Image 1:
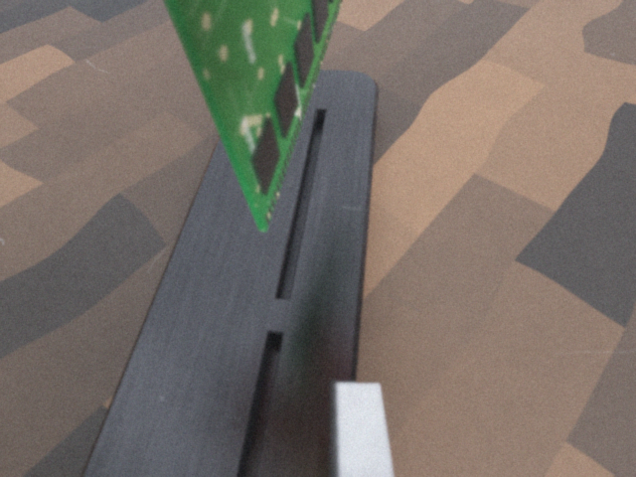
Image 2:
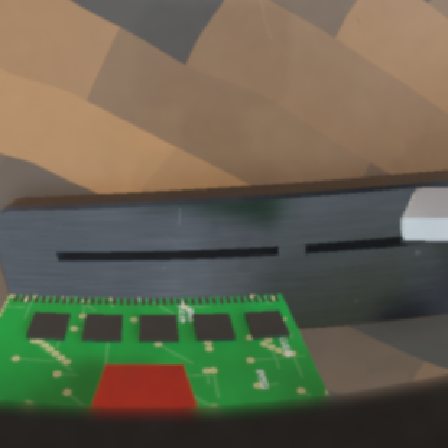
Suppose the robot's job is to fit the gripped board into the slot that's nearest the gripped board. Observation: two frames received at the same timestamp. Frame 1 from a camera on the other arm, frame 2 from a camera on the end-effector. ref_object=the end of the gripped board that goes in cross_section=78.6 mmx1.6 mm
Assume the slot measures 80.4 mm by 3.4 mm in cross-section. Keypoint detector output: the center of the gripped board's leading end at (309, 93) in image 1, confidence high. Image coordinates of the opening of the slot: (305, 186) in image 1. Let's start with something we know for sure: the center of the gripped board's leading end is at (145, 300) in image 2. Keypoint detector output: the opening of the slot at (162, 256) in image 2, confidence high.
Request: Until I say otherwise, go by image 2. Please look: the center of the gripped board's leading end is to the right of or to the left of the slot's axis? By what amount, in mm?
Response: 0.2 mm right

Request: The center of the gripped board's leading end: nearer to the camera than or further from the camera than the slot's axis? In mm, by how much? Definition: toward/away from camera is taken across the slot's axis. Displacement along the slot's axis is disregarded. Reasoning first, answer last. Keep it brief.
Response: Image 2: leading end at (145, 300), slot at (162, 256)
Image 1: leading end at (309, 93), slot at (305, 186)
Let g be the gap along the axis, d the offset away from image 2's camera, and s the offset to the right in image 2
s ≈ 0.2 mm
In image 2 it looks 13.5 mm out along the axis: 0.49 g + 0.87 d = 13.5
In image 1 it looks 22.7 mm out along the axis: 0.71 g + 0.43 d - 0.56 s = 22.7
Solving: g = 34.5 mm, d = -3.9 mm
=> 3.9 mm nearer

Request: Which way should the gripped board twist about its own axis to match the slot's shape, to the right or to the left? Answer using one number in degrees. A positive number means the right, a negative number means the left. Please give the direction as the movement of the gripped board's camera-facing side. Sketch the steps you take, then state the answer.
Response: Across its leading end, its midline runs from (15, 296) to (275, 296)
Matched to the slot, that would run from (18, 310) to (275, 282)
So it's rolled about 7° to the right
=> -7

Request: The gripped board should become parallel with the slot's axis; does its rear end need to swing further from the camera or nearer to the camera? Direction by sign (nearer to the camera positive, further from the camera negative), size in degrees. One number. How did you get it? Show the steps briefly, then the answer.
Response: Leading end at (145, 300)
20 mm back along its center line: (145, 342)
If it were straight, that would be at (128, 342)
The difference has a component of 5.2 px nearer to the camera
At about 3.02 px/mm, that's 5.2 / 3.02 = 1.7 mm
Its rear end leans asin(1.7 / 20) = 5° that way, so its leading end points further from the camera
=> -5
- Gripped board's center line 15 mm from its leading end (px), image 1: (302, 42)
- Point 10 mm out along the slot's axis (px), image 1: (303, 162)
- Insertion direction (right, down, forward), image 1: [0.04, 0.62, 0.78]
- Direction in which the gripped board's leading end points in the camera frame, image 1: [0.08, 0.44, 0.89]
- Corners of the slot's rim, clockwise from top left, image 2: (55, 252), (277, 246), (278, 255), (57, 260)
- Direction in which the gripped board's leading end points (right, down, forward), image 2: [0.00, -0.23, 0.97]
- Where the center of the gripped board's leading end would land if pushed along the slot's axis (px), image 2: (166, 246)
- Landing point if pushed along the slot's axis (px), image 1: (316, 191)

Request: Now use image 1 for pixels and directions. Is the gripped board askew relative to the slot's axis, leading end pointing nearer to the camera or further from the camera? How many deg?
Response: 12° further

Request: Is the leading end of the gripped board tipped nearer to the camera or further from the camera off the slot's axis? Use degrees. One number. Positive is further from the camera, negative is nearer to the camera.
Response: 12
